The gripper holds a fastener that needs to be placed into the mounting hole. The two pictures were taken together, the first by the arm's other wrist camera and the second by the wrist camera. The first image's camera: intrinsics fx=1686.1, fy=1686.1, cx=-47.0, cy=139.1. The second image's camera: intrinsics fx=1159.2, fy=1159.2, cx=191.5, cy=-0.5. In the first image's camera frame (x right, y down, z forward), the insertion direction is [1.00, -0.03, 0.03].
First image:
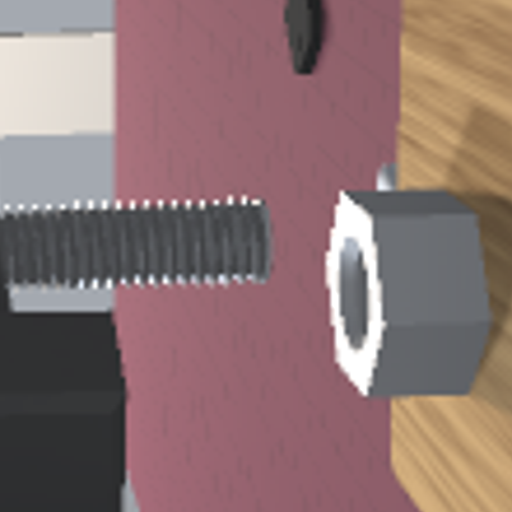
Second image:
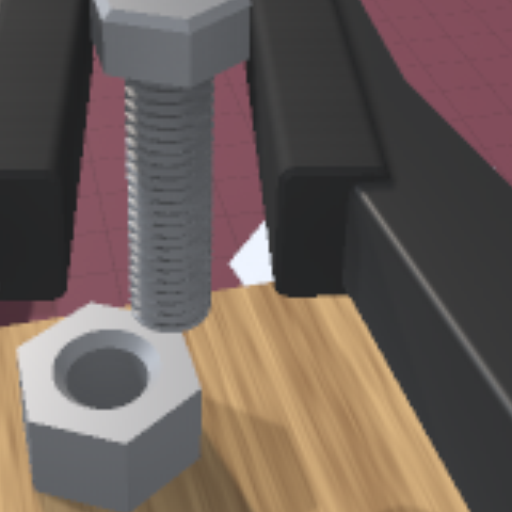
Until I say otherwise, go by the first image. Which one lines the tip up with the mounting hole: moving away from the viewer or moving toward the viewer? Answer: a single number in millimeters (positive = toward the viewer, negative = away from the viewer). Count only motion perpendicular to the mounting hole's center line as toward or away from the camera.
-5.1
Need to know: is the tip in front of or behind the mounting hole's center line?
In front
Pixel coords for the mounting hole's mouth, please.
x=353, y=293
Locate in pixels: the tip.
x=264, y=240
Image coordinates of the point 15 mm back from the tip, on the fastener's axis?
x=132, y=245
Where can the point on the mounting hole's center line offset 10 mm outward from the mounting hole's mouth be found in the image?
x=268, y=296
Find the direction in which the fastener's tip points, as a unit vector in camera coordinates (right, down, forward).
[1.00, -0.03, 0.03]
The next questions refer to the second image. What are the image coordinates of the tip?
x=170, y=306
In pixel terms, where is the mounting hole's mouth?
x=106, y=367
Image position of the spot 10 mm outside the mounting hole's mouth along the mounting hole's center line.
x=104, y=307
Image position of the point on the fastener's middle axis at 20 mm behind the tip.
x=170, y=170
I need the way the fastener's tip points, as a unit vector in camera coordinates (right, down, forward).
[0.00, 0.89, 0.46]
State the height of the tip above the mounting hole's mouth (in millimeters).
11.1 mm
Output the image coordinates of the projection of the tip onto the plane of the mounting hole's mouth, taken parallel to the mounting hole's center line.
x=171, y=375
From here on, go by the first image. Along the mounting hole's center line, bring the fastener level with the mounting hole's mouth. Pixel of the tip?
x=362, y=236
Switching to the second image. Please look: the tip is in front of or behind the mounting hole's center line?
In front
